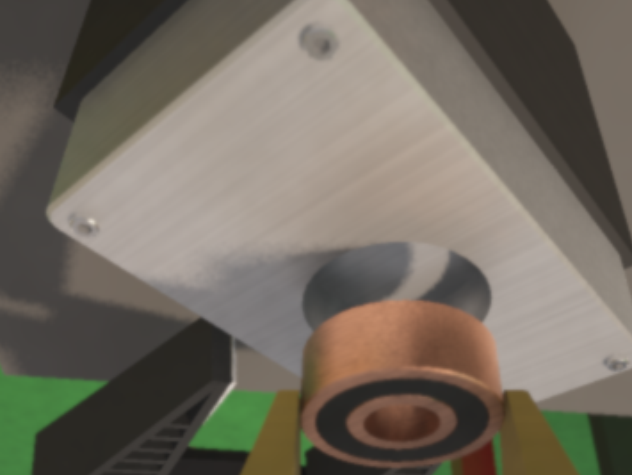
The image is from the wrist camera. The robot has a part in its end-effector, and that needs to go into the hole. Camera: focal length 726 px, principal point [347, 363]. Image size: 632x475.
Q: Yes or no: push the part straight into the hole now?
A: Yes. It's lined up and straight, so push it straight in.
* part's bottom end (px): [398, 360]
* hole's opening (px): [396, 306]
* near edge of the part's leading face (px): [395, 300]
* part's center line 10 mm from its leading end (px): [401, 409]
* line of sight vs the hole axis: 52°
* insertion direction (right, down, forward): [0.00, -0.83, 0.55]
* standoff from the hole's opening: 11.9 mm
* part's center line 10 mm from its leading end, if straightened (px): [401, 409]
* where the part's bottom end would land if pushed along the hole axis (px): [396, 306]
